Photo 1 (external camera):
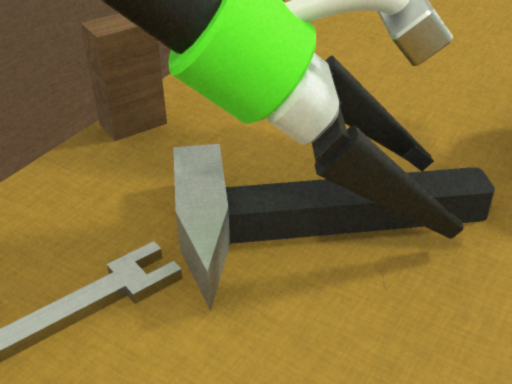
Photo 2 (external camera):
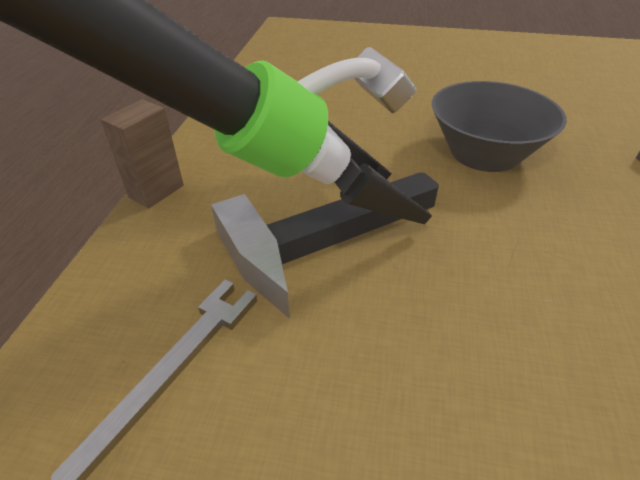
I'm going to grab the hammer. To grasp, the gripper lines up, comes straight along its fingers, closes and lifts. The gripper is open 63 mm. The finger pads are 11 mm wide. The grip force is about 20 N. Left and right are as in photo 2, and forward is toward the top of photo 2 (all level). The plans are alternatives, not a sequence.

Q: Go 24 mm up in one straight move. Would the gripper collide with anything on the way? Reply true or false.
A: false

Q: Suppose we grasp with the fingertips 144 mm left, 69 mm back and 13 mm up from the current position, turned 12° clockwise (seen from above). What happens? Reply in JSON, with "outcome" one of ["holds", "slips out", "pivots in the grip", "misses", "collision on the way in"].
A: {"outcome": "collision on the way in"}

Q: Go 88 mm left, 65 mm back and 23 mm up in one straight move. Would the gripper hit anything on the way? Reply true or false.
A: false

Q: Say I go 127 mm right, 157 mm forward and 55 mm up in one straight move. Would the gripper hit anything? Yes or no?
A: Yes
